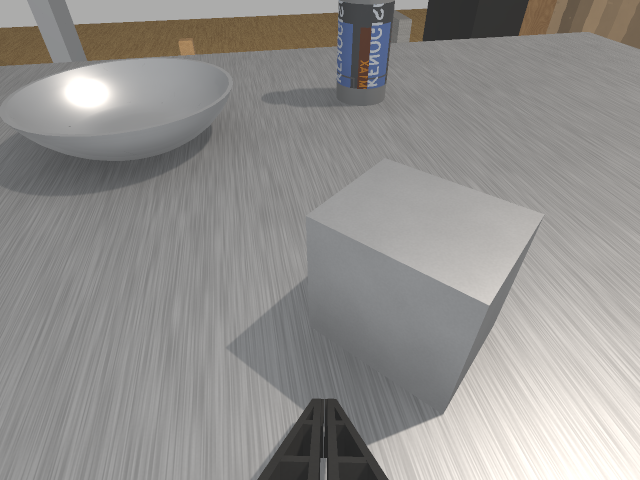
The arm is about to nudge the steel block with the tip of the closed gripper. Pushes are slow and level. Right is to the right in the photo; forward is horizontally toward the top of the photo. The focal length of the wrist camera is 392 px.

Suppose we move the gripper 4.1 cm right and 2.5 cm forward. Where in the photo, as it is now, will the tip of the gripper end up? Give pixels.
[432, 347]

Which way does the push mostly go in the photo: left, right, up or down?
right

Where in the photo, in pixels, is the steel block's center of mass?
[412, 277]

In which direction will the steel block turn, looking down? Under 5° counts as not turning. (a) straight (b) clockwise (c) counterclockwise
c

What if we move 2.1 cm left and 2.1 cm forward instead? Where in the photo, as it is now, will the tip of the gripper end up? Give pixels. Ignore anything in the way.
[266, 358]

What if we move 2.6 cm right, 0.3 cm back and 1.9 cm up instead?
[412, 390]

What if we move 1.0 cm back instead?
[324, 446]
